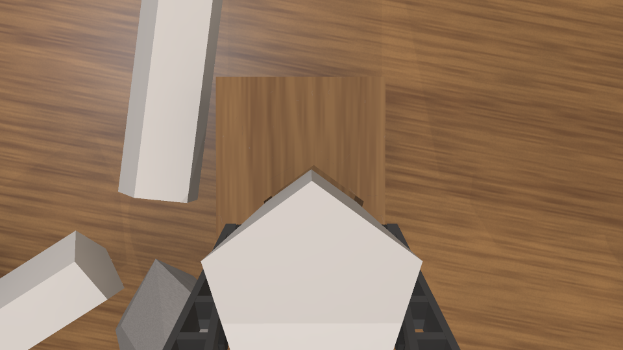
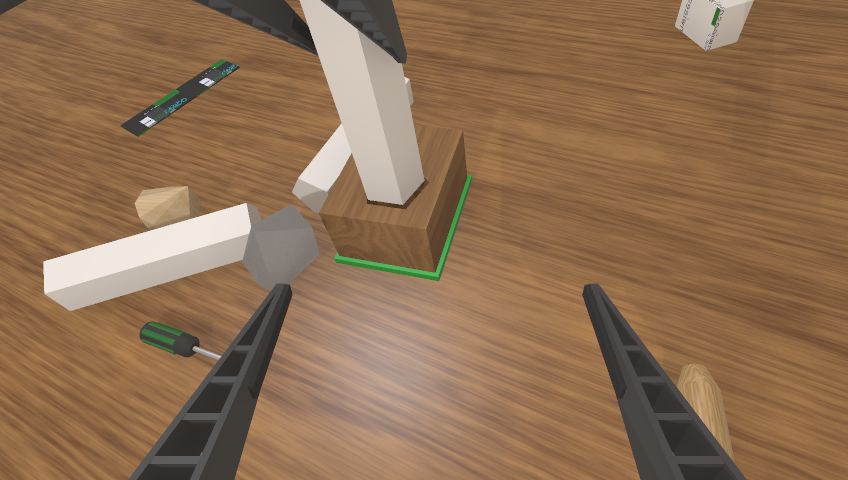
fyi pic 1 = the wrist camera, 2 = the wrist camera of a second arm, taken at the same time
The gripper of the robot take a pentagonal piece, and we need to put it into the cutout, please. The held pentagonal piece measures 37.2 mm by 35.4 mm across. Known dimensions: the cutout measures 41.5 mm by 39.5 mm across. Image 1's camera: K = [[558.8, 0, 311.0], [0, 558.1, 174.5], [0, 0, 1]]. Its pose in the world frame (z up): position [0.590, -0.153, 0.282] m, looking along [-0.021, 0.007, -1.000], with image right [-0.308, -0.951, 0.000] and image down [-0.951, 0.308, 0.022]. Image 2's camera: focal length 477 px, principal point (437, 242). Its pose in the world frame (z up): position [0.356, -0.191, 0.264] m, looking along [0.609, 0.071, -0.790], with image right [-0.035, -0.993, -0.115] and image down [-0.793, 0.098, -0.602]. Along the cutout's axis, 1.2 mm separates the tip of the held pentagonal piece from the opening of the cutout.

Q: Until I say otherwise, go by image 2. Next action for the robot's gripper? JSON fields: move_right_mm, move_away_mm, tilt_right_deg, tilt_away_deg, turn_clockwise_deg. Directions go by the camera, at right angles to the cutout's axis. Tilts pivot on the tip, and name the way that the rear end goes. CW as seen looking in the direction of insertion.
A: {"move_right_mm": 0.6, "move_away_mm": -0.9, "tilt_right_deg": 0, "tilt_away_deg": 0, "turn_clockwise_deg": 0}
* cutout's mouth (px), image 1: (313, 217)
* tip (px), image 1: (311, 216)
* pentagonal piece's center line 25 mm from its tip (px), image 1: (311, 223)
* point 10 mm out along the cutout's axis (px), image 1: (313, 220)
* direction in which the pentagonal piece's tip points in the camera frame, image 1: [0.00, -0.02, 1.00]
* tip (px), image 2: (393, 183)
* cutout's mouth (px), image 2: (395, 185)
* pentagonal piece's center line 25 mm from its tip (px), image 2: (385, 154)
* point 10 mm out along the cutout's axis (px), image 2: (392, 174)
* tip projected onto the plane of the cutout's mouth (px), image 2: (394, 185)
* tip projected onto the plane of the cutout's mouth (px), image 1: (311, 216)
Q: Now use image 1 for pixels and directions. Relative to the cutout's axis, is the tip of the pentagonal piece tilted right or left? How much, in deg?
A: 0°
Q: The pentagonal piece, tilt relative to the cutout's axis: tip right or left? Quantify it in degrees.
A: 0°
